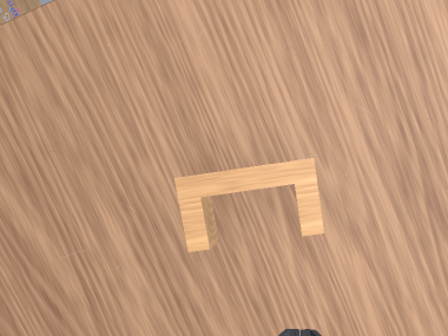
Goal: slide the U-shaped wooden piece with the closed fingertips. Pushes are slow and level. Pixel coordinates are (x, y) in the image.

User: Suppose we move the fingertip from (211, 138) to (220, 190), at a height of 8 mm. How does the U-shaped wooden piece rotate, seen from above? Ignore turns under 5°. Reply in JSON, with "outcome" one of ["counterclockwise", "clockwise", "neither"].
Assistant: {"outcome": "counterclockwise"}
